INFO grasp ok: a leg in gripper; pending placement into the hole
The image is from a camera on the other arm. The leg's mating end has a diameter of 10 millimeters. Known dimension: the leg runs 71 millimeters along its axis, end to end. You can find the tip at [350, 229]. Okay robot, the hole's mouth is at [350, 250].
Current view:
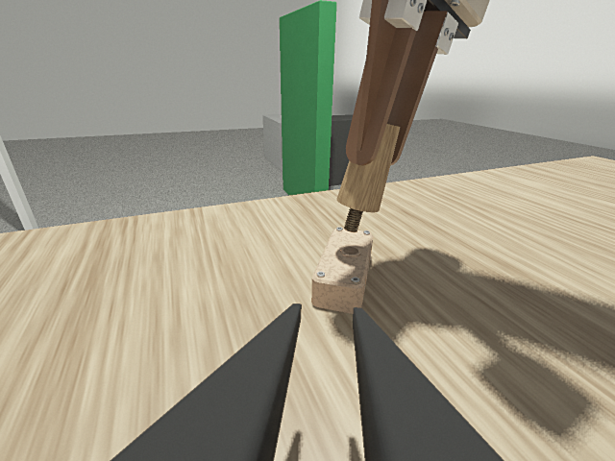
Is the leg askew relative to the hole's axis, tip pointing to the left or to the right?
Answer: Left
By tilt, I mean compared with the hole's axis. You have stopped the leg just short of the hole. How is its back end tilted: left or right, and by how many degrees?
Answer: Right, 11°
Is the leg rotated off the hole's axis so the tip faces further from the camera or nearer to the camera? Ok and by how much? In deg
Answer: Nearer, 7°
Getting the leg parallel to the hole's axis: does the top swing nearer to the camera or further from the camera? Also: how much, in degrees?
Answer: Nearer, 7°
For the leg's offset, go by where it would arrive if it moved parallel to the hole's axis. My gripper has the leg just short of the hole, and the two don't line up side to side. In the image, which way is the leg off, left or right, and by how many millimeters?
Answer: Left, 1 mm
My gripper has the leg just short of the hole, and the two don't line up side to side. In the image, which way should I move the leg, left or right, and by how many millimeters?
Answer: Right, 1 mm
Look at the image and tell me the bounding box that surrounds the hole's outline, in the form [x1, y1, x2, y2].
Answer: [343, 246, 358, 254]
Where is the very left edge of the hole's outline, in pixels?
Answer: [343, 249]
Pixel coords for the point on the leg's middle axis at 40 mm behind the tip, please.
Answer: [366, 173]
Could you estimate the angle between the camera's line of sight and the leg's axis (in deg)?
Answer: 71°
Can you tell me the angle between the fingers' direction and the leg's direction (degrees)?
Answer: 0°
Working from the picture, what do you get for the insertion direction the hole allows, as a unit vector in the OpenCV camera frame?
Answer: [-0.01, 0.89, 0.45]
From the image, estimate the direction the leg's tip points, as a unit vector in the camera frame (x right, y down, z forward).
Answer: [-0.22, 0.91, 0.36]
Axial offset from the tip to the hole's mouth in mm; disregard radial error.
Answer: 17 mm
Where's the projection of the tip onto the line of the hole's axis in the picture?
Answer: [352, 229]
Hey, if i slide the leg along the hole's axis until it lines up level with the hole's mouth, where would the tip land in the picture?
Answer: [348, 250]
